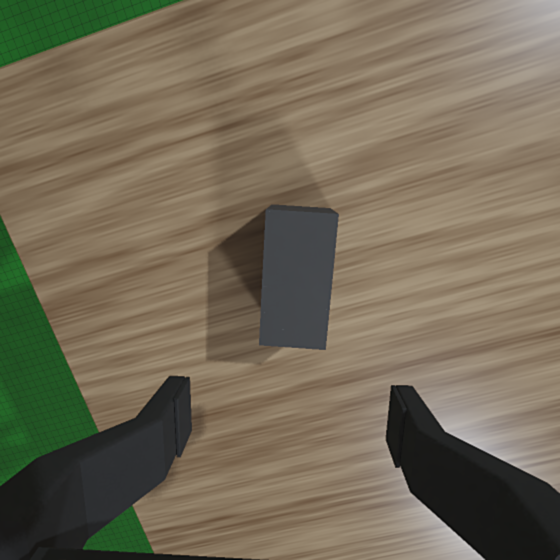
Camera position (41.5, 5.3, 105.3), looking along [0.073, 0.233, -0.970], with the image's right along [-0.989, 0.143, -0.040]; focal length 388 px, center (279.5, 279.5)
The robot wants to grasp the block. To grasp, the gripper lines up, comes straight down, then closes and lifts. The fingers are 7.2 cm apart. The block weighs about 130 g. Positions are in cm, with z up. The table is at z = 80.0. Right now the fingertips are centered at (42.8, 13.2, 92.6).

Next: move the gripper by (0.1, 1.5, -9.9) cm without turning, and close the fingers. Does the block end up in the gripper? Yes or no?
Yes

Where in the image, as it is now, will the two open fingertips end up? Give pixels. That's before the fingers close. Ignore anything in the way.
(236, 337) and (351, 342)

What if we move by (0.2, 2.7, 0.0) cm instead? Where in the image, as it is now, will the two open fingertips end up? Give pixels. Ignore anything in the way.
(200, 466) and (388, 476)

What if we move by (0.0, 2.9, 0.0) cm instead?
(205, 470) and (393, 479)

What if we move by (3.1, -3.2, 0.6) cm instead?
(78, 339) and (289, 347)

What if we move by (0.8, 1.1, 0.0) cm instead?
(175, 431) and (367, 439)
